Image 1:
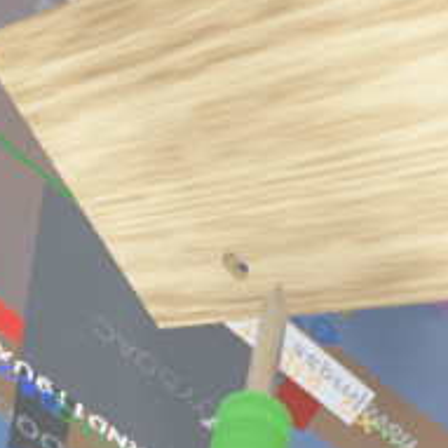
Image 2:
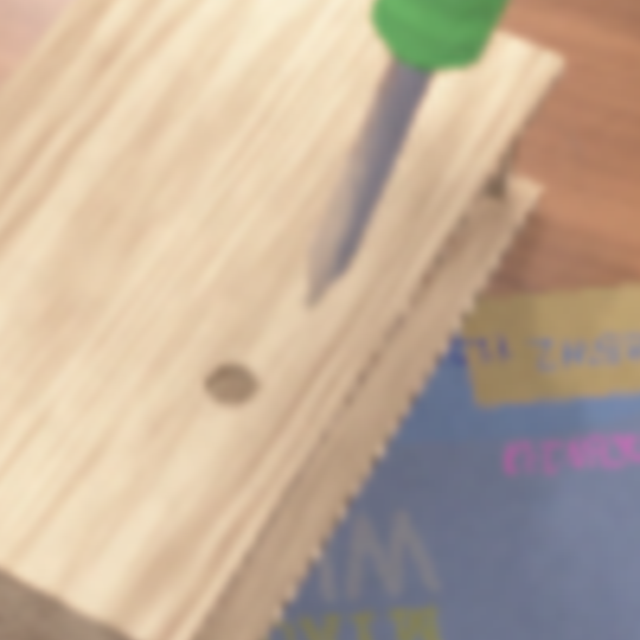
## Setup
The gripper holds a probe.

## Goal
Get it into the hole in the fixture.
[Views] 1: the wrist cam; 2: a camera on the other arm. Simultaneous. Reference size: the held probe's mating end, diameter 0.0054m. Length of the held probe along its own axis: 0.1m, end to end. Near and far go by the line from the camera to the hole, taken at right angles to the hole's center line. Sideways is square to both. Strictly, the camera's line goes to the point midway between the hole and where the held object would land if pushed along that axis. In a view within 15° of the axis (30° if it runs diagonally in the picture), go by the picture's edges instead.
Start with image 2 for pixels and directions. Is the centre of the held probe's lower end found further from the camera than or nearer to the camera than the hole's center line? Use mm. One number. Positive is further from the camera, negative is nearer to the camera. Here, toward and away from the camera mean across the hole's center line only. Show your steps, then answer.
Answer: Image 2: tip at (308, 308), hole at (231, 385)
Image 1: tip at (279, 283), hole at (235, 266)
Let g be the gap along the axis, d the offset away from image 2's camera, and s the offset to the right in image 2
s ≈ 8.5 mm
In image 2 it looks 8.8 mm out along the axis: 0.55 g + 0.83 d - 0.02 s = 8.8
In image 1 it looks -4.0 mm out along the axis: 0.75 g - 0.67 d - 0.03 s = -4.0
Solving: g = 2.9 mm, d = 8.9 mm
Final answer: 8.9

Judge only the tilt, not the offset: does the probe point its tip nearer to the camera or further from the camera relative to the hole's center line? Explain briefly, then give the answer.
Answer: Tip at (308, 308)
30 mm back along its center line: (396, 103)
If it were straight, that would be at (316, 143)
The difference has a component of 55.3 px further from the camera
At about 7.2 px/mm, that's 55.3 / 7.2 = 7.7 mm
Its rear end leans asin(7.7 / 30) = 15° that way, so its tip points nearer to the camera
Final answer: nearer

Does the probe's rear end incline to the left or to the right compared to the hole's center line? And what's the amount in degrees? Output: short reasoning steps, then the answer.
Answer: Tip at (308, 308)
30 mm back along its center line: (396, 103)
If it were straight, that would be at (316, 143)
The difference has a component of 80.4 px to the right
At about 9.41 px/mm, that's 80.4 / 9.41 = 8.5 mm
Its rear end leans asin(8.5 / 30) = 16° that way, so its tip points to the left
Final answer: 16 deg right

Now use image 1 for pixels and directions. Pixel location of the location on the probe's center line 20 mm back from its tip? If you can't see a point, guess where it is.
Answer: (268, 348)

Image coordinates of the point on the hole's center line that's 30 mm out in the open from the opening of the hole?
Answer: (155, 353)

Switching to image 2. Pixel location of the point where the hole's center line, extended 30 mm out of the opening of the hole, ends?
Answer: (232, 224)

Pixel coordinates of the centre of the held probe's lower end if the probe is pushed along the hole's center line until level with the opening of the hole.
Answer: (307, 323)

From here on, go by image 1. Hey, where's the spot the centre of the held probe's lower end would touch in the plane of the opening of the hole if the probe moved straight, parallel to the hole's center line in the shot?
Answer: (286, 275)
